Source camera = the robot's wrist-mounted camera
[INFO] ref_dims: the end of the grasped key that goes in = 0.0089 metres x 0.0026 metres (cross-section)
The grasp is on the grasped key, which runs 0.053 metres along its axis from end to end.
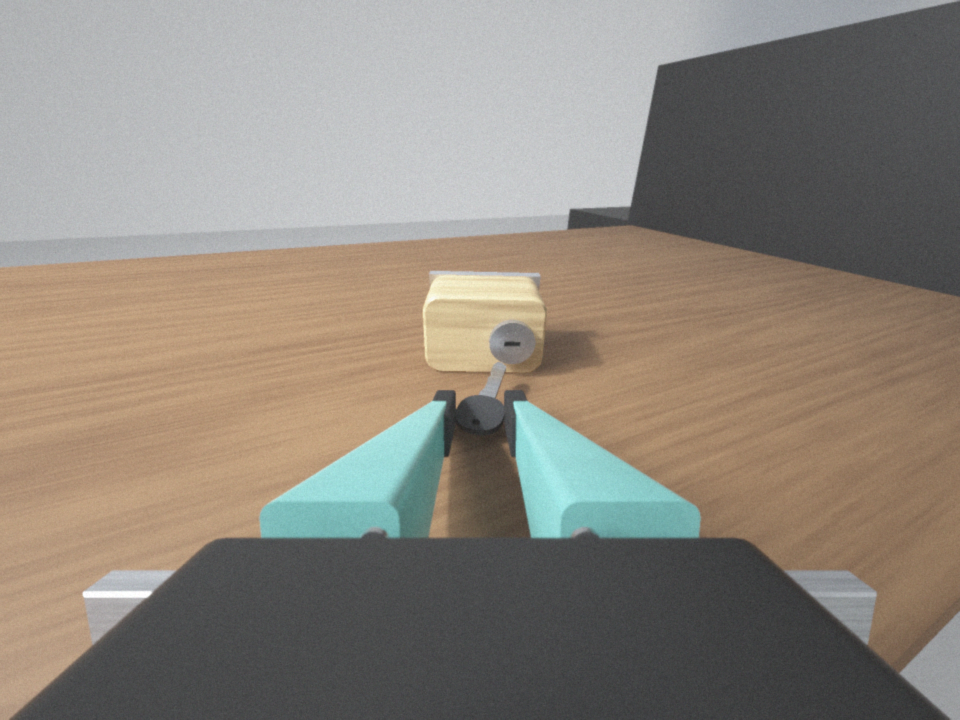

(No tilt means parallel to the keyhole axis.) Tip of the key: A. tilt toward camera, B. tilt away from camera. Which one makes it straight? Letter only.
B
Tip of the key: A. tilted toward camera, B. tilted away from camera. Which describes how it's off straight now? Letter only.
A
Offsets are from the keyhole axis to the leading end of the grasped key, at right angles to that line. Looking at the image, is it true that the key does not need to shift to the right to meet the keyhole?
No
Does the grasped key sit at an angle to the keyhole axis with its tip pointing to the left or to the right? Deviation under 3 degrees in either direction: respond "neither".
Right
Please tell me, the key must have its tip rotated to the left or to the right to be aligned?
To the left.
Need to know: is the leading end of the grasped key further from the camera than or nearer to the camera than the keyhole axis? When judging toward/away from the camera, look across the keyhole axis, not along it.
Further
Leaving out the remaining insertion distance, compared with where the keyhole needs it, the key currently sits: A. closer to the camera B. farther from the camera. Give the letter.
B
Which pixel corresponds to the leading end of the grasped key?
(499, 364)
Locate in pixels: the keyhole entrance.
(512, 344)
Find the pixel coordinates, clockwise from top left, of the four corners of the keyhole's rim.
(504, 341), (520, 341), (520, 346), (504, 346)
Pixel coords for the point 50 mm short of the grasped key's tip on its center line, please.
(475, 427)
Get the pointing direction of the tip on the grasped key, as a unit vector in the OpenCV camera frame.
[0.27, -0.58, 0.76]
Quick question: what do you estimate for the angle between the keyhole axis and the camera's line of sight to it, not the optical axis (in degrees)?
27 degrees
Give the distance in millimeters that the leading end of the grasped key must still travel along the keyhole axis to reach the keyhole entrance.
10.3 mm
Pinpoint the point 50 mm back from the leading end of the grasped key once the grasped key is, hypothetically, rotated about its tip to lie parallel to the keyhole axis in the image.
(504, 417)
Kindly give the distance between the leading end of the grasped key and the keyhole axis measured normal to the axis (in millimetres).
10.8 mm
